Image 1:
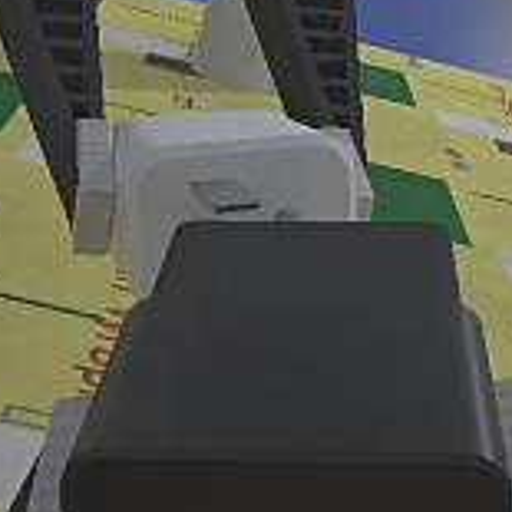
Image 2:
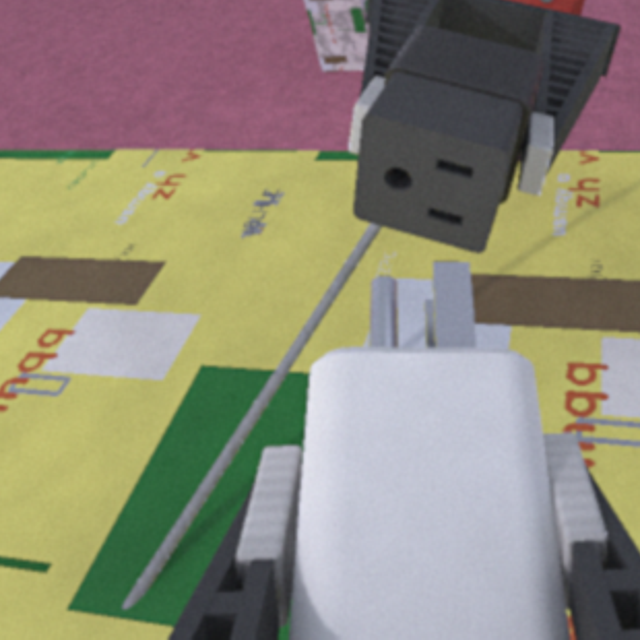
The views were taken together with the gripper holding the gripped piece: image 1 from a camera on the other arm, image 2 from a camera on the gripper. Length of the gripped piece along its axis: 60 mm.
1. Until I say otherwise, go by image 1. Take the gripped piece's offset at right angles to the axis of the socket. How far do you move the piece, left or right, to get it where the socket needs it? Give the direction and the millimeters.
5.3 mm right

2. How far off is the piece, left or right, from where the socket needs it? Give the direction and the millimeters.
5.3 mm left

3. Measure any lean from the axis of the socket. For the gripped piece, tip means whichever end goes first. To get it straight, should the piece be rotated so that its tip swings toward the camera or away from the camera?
Away from the camera

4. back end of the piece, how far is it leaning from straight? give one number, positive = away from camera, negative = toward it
+16°

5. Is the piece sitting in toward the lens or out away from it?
out

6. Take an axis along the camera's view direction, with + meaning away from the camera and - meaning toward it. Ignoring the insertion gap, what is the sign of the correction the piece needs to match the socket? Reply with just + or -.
-

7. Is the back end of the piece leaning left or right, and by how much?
Left, 17°
